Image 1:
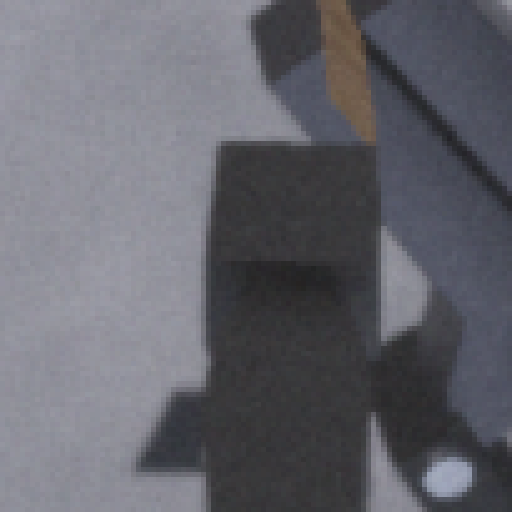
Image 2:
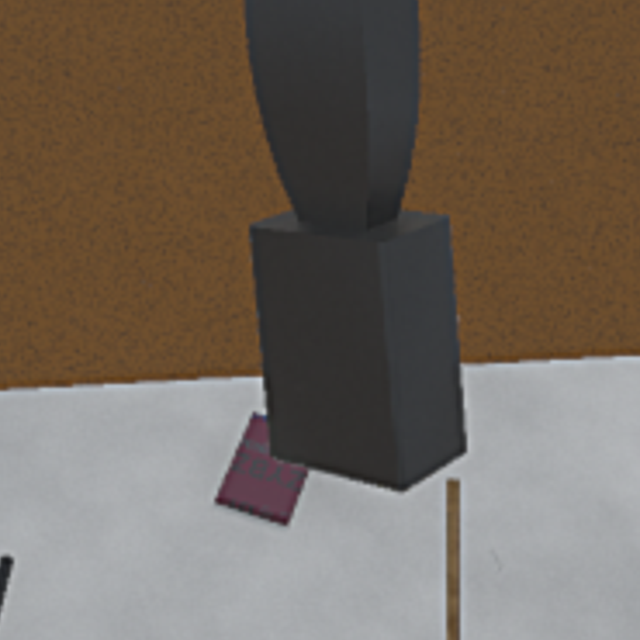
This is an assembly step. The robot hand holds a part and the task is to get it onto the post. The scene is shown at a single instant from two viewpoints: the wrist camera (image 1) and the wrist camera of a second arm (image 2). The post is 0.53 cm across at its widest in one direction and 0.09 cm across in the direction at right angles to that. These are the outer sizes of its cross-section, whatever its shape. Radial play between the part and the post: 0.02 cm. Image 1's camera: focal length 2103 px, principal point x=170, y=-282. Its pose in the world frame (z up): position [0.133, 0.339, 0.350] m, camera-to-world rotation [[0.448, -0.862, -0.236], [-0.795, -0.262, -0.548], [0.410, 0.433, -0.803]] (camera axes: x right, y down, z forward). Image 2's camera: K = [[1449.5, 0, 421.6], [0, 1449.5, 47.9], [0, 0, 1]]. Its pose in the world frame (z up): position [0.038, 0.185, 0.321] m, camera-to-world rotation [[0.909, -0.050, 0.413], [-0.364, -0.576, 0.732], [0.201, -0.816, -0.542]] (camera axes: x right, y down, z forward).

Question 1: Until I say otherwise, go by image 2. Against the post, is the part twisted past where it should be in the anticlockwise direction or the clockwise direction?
anticlockwise
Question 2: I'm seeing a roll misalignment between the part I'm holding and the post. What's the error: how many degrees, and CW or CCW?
54° CCW
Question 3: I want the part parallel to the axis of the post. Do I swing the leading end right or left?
Left
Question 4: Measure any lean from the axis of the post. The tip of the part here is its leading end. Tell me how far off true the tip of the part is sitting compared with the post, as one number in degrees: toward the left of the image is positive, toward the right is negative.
-4°
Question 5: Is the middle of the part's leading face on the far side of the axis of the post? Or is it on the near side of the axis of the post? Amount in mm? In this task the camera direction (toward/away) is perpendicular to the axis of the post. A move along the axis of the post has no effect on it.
0 mm
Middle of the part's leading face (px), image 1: x=298, y=184
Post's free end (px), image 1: x=353, y=117
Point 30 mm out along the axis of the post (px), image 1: x=382, y=340
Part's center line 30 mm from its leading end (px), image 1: x=286, y=449
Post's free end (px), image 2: x=453, y=494
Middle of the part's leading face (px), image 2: x=368, y=457
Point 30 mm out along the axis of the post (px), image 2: x=453, y=42
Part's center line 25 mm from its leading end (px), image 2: x=336, y=80
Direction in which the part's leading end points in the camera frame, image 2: [0.08, 0.99, 0.12]
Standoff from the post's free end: 3 mm
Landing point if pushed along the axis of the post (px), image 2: x=368, y=498
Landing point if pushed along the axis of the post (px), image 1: x=297, y=166
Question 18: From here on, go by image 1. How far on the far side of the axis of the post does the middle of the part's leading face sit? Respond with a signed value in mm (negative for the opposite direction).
3
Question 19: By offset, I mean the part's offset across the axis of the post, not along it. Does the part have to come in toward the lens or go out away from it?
in
